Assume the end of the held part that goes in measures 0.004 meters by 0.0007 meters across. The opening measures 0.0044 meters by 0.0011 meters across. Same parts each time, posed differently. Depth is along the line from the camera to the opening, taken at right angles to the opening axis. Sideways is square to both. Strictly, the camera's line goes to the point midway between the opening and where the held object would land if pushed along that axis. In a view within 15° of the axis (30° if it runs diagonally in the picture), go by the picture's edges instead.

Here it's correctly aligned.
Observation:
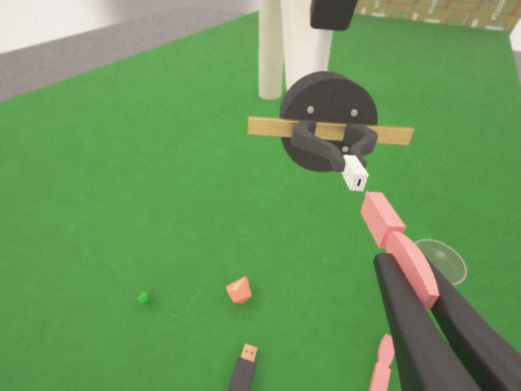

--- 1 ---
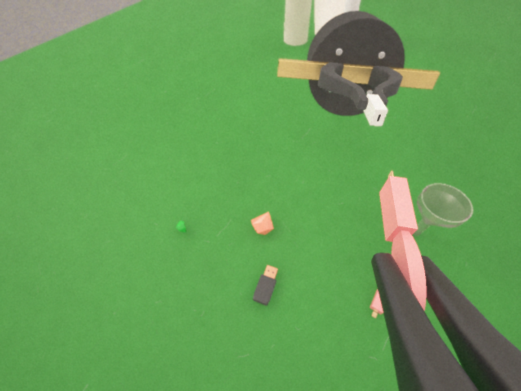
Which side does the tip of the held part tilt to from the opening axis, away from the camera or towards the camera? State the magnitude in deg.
6° towards
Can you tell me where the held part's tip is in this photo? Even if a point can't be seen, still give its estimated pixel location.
(390, 173)

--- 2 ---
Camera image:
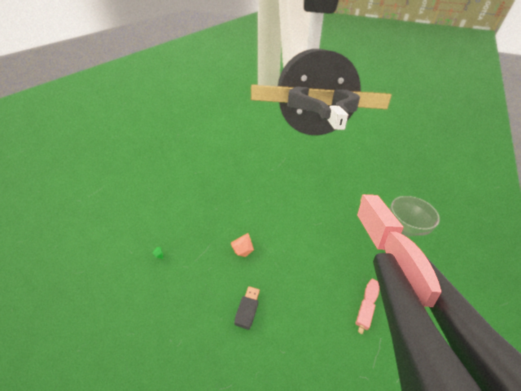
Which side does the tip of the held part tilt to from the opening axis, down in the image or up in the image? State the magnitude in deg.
2° down
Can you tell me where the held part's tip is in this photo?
(362, 197)
